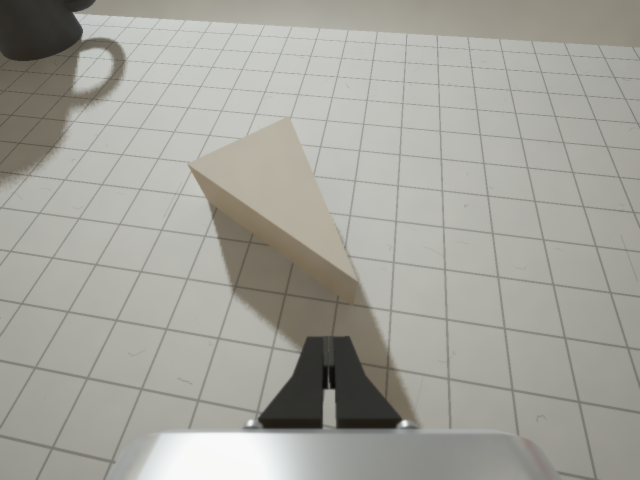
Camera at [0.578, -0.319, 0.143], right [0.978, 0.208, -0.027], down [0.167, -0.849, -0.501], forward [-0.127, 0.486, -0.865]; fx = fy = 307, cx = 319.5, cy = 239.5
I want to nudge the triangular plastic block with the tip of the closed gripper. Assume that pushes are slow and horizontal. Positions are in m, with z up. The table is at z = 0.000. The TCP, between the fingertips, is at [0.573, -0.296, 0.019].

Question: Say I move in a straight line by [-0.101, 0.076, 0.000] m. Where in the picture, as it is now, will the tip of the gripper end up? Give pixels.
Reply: [174, 167]

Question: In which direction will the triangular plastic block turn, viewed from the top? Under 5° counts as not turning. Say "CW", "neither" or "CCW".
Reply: neither

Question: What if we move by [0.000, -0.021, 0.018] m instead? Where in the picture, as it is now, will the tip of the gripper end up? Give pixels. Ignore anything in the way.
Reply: [314, 405]

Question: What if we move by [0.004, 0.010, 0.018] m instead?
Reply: [345, 309]
